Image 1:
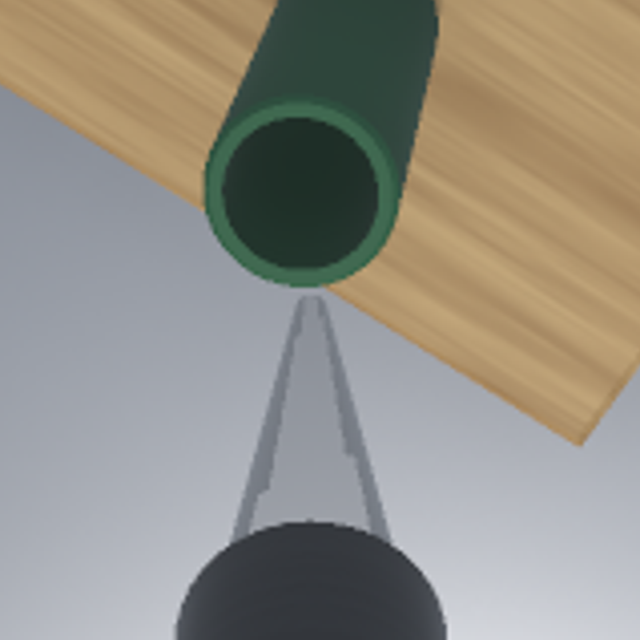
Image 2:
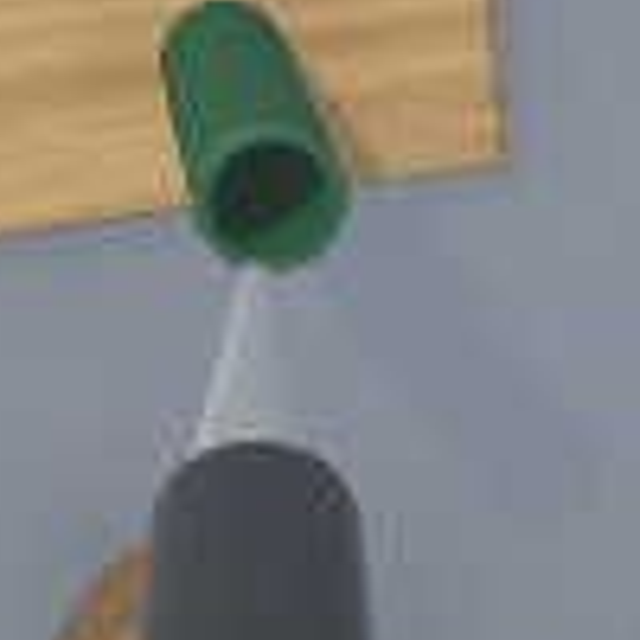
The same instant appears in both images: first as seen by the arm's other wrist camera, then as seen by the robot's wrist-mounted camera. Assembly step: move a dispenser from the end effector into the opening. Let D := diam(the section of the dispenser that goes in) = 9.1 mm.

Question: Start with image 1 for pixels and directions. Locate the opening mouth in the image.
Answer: (300, 194)
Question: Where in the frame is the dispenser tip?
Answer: (311, 309)
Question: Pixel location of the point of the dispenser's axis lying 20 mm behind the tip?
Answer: (311, 461)
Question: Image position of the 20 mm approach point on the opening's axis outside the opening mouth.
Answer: (263, 305)
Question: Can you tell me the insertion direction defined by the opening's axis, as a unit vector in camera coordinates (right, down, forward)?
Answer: [0.10, -0.43, 0.90]
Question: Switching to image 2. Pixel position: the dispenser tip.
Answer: (256, 275)
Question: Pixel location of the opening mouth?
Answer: (270, 201)
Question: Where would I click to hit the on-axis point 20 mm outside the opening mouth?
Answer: (301, 292)
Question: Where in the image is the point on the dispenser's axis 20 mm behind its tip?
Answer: (256, 393)
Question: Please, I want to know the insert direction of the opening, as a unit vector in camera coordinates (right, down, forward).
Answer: [-0.10, -0.44, 0.89]
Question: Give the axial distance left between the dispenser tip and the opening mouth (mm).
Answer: 15.9
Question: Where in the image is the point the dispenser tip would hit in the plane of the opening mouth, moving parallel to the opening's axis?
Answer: (235, 203)
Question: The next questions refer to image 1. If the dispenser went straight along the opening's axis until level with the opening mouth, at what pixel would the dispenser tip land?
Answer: (336, 221)
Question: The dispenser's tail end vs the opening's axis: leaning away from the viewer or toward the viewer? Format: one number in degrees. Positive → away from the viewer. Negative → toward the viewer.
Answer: 0.6
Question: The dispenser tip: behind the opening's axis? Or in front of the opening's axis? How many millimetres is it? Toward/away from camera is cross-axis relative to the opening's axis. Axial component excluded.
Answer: 0.9 mm behind
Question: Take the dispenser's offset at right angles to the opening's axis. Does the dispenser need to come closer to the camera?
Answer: Yes.
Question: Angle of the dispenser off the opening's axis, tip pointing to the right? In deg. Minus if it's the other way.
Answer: -6.0
